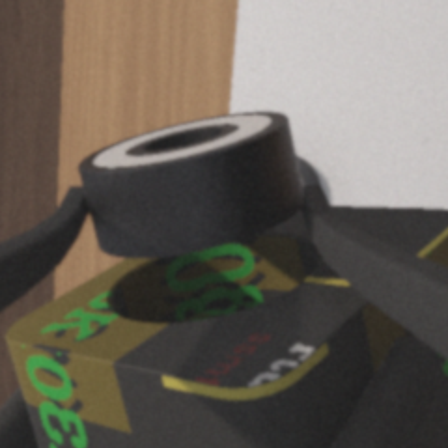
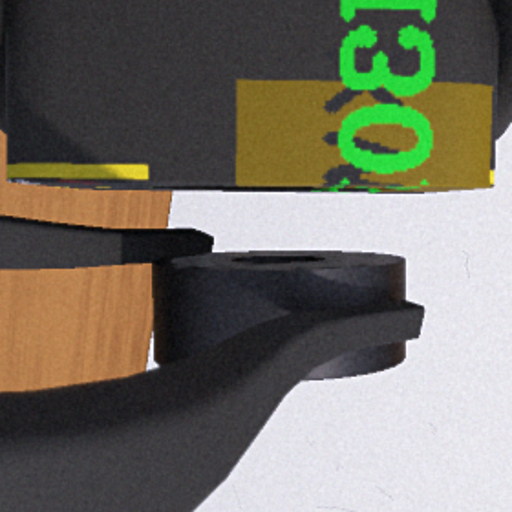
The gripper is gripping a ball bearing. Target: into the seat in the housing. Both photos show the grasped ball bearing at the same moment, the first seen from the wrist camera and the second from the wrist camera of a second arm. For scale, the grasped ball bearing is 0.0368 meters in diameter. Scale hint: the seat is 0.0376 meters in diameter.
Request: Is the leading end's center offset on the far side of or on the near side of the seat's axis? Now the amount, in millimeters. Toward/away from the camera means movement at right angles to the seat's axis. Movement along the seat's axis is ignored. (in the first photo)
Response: 0.0 mm
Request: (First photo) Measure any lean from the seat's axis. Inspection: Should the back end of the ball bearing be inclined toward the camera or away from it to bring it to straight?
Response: The back end should be inclined 2° toward the camera.
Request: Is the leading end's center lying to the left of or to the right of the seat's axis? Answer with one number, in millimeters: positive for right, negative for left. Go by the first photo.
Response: 0.3
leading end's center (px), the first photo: (201, 219)
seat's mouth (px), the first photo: (212, 273)
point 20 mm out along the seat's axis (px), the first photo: (186, 166)
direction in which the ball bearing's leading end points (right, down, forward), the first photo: [0.23, 0.95, 0.20]
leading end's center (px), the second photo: (278, 259)
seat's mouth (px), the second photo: (280, 189)
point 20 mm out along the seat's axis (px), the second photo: (279, 326)
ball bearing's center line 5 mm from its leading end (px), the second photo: (278, 293)
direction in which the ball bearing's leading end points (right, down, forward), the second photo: [-0.01, -1.00, -0.10]
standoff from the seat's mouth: 10.2 mm
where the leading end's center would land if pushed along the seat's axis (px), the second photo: (279, 189)
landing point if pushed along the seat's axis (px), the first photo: (214, 273)
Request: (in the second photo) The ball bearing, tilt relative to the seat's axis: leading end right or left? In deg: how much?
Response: 1 degree left
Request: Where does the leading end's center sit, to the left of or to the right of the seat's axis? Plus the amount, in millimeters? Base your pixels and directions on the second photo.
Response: 0.3 mm left
